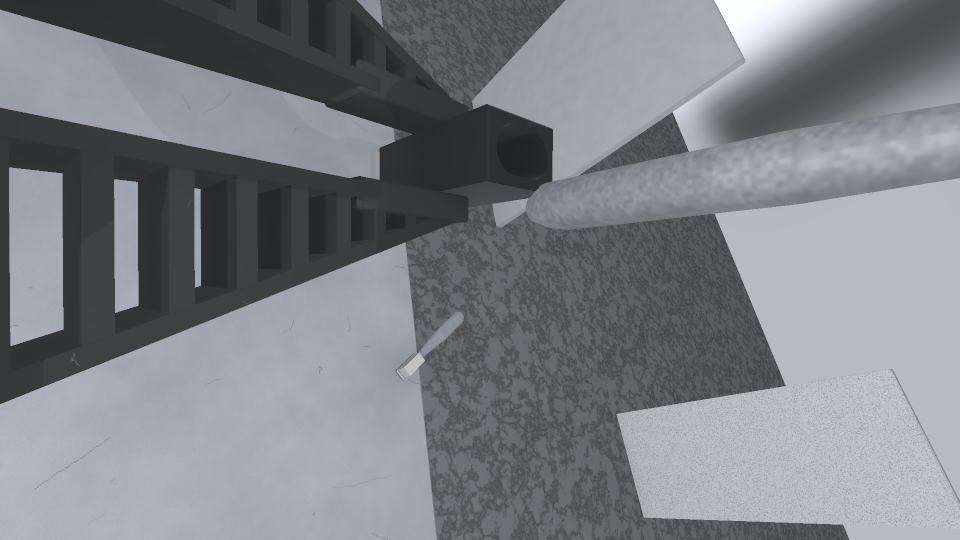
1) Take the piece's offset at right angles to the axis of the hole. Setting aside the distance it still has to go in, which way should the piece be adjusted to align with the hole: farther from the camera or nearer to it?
Farther
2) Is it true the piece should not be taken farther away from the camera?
No
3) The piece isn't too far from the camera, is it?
No, it isn't.
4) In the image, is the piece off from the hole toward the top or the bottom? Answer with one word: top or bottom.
bottom
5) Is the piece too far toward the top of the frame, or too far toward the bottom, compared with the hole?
Too far toward the bottom
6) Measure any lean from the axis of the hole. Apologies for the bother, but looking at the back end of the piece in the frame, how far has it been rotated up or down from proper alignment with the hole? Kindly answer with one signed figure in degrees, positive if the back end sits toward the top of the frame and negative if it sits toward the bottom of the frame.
+2°
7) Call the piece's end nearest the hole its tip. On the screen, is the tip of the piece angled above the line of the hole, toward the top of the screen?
No
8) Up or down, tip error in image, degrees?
Down 2°
